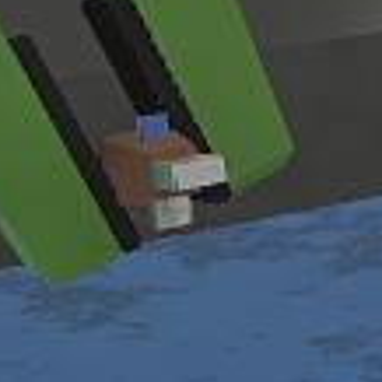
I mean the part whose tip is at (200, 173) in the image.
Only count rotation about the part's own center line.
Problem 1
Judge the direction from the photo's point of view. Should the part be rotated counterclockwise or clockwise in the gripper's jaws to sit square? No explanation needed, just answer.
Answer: Counterclockwise

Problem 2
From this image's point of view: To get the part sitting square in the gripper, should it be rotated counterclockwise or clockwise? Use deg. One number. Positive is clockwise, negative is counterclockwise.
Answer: -17

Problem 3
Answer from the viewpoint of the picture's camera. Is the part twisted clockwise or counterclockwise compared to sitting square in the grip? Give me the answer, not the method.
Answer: Clockwise
